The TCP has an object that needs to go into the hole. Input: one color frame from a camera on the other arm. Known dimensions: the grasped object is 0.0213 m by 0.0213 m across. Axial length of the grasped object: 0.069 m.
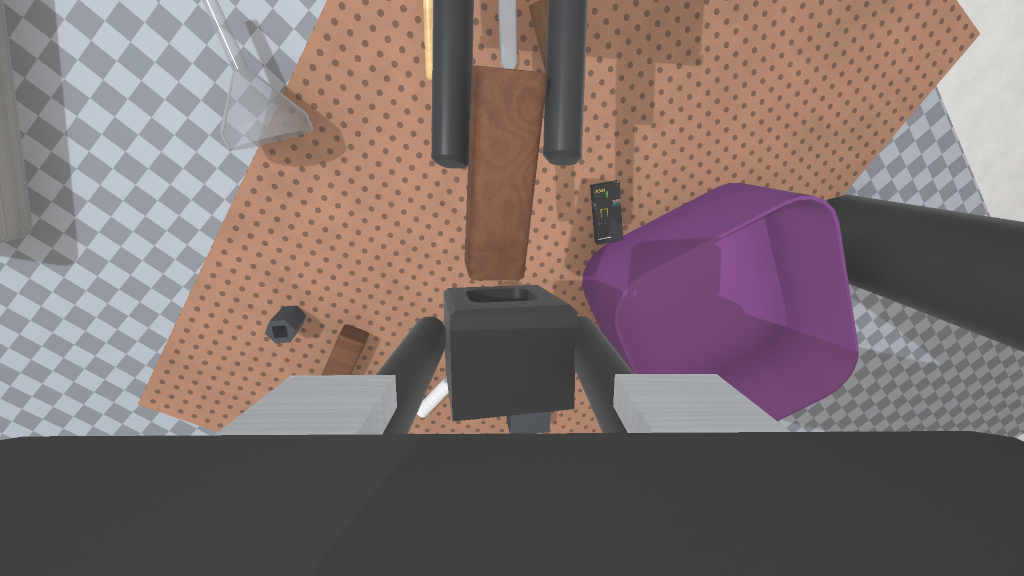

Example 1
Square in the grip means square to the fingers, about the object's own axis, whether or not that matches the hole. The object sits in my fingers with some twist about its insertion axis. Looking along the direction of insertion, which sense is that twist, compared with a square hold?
Counterclockwise
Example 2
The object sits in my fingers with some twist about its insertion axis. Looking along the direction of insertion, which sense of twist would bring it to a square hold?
Clockwise
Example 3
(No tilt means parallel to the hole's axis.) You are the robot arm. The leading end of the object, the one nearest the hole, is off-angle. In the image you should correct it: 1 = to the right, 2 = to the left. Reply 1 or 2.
1
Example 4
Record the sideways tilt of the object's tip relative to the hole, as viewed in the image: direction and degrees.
Left, 4°
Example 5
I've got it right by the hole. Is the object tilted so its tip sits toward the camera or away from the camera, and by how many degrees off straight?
Tip away from the camera, 18°
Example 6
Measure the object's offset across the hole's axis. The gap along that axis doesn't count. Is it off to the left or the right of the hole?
left
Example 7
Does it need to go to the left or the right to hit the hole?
right
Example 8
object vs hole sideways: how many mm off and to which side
2.6 mm, left
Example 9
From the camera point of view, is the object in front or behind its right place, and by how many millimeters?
Behind, 12.7 mm
